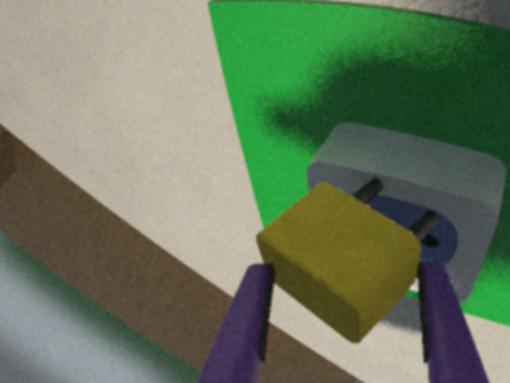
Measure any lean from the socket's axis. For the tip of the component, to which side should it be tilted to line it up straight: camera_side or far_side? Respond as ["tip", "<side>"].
["tip", "far_side"]

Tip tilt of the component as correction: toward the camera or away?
As correction, the tip should be tilted 4.1° away from the camera.

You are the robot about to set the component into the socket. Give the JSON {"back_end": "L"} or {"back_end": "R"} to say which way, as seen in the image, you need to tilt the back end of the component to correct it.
{"back_end": "R"}

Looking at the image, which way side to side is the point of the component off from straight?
Right

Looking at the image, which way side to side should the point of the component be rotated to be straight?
Left

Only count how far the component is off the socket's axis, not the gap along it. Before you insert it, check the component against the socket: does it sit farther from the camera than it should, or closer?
Closer

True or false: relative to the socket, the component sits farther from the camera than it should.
False
